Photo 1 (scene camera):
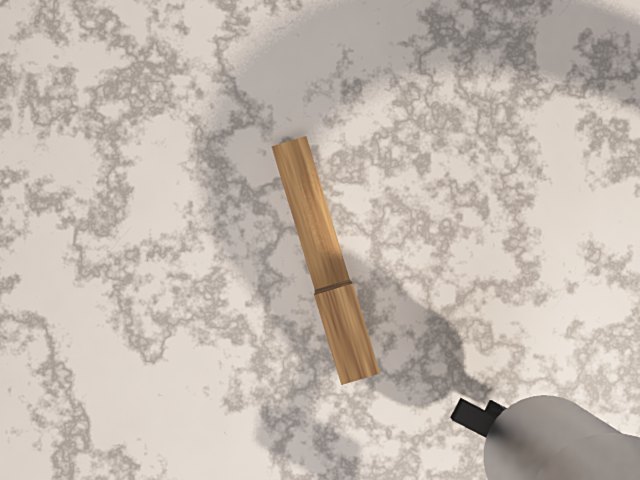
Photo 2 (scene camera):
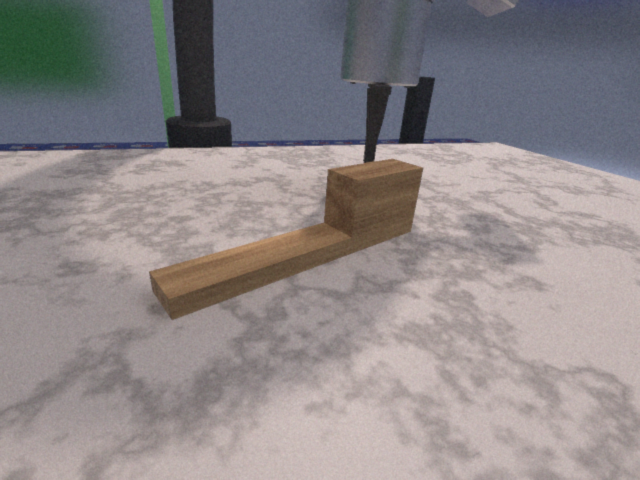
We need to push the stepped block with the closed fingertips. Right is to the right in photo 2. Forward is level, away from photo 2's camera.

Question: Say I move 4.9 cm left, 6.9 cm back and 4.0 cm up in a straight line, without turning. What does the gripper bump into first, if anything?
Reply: Nothing
